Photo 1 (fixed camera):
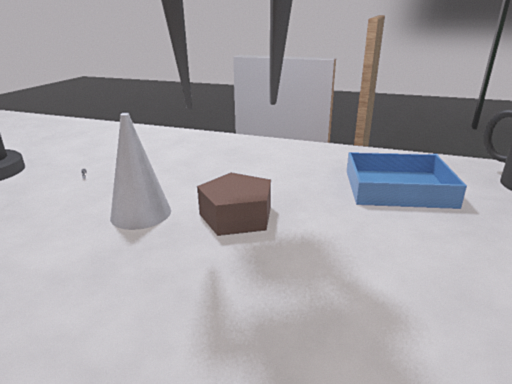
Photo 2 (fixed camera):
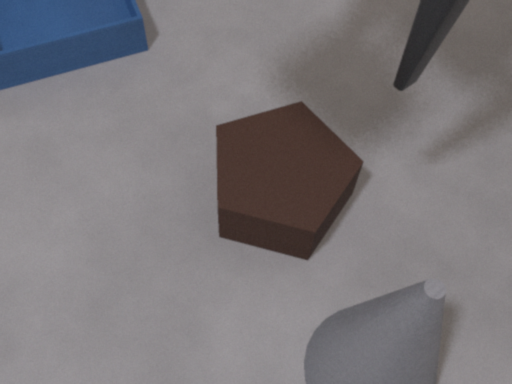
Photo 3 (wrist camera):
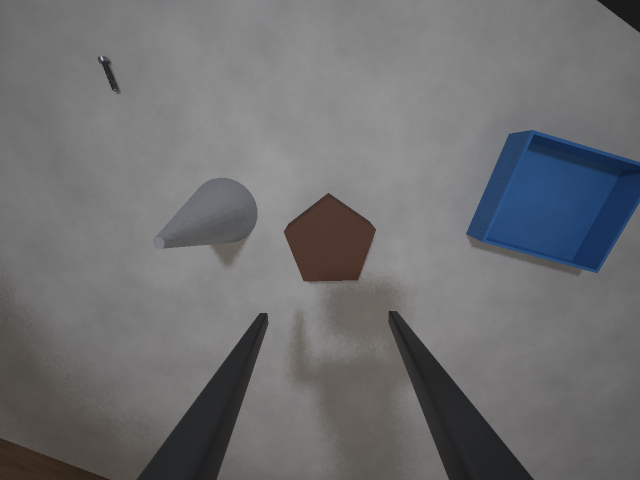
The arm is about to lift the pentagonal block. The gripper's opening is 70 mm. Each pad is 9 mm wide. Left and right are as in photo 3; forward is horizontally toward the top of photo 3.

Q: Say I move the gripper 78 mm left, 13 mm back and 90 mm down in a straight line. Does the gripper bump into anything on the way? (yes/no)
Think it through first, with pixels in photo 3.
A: Path of the gripper's tip: [327, 317] to [241, 276]
Height above the table: 123 mm to 33 mm
Nothing is in the way.
Answer: no
